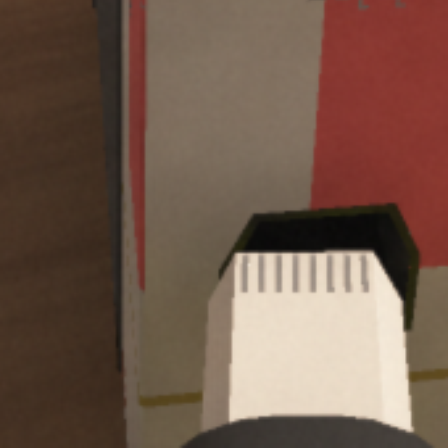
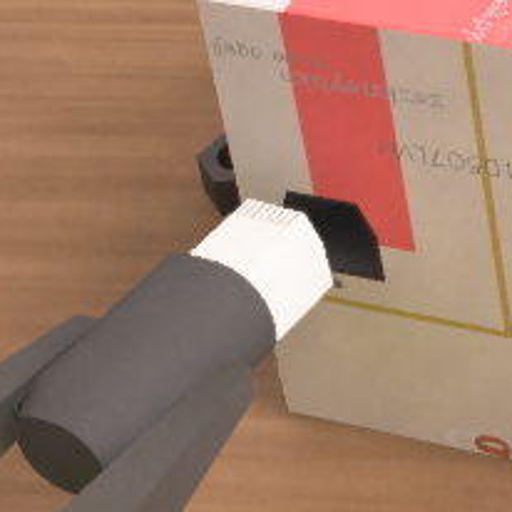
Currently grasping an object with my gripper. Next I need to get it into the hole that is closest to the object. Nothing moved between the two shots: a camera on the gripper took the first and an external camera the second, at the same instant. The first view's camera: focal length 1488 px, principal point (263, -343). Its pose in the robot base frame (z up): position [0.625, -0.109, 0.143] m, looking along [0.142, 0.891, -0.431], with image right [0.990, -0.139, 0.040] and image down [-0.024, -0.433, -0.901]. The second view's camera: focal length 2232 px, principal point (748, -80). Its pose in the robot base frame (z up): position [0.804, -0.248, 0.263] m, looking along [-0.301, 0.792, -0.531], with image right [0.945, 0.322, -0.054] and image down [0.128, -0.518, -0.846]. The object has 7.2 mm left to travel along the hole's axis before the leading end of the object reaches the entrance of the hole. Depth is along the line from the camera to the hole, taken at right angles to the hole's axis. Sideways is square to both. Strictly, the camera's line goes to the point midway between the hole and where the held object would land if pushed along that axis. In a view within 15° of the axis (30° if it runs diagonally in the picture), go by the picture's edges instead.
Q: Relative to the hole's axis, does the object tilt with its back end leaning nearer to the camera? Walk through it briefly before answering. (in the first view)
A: If it were straight, the object would be seen about 50° from end-on
It's seen about 49° from end-on
Its back end leans 50 - 49 = 1° nearer to the camera, so its tip points further from the camera
Answer: yes

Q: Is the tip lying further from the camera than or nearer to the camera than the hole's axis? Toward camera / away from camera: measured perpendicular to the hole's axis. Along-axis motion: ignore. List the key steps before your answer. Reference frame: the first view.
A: The first view: tip at (305, 310), hole at (319, 275)
The second view: tip at (285, 238), hole at (329, 235)
Let g be the gap along the axis, d the offset away from the first view's camera, and s the offset to the right in the first view
s ≈ -1.7 mm
In the first view it looks 2.2 mm out along the axis: 0.76 g + 0.65 d + 0.01 s = 2.2
In the second view it looks -4.8 mm across the axis (right is positive): 0.73 d + 0.68 s = -4.8
Solving: g = 7.2 mm, d = -5.0 mm
Answer: nearer

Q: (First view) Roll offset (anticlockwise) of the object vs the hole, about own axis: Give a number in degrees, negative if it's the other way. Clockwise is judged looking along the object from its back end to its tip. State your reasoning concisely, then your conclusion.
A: Across its tip, its midline runs from (209, 310) to (400, 309)
Matched to the hole, that would run from (209, 306) to (400, 314)
So it's rolled about 4° anticlockwise
Answer: 4

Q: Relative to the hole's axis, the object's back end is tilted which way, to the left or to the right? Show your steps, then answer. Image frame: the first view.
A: Tip at (305, 310)
10 mm back along its center line: (306, 425)
If it were straight, that would be at (327, 424)
The difference has a component of 21.0 px to the left
At about 13.89 px/mm, that's 21.0 / 13.89 = 1.5 mm
Its back end leans asin(1.5 / 10) = 9° that way, so its tip points to the right
Answer: left

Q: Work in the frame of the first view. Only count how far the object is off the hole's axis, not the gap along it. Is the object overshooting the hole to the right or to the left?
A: left
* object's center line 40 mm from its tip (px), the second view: (107, 413)
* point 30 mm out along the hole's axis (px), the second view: (230, 366)
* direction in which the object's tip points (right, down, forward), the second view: [0.46, -0.50, 0.74]
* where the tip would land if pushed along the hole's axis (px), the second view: (308, 209)
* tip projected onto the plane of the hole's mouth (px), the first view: (290, 237)
